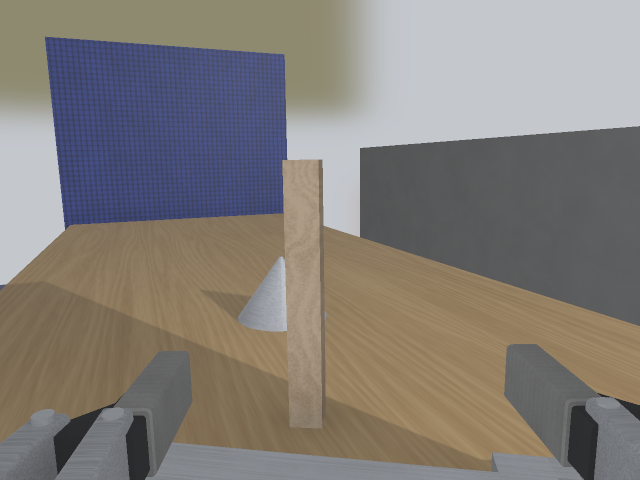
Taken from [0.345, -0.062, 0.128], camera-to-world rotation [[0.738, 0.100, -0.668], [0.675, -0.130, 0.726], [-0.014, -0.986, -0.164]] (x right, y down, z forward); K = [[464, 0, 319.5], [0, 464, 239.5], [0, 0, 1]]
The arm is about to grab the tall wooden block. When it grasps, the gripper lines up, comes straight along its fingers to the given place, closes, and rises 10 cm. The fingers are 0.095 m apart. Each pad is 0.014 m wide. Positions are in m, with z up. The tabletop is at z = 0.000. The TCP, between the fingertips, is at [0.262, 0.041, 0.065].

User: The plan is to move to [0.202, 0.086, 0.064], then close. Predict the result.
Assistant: The fingers miss it, and close on air.
